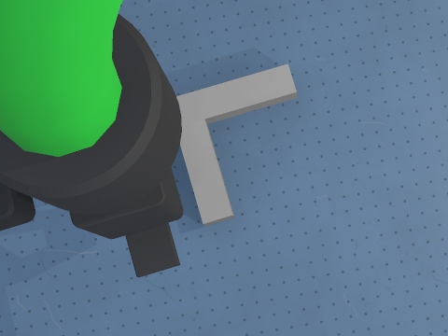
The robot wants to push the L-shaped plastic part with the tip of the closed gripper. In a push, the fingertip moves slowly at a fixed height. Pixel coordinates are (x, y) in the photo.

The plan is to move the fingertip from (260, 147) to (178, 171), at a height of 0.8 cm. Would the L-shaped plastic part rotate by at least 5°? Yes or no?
Yes
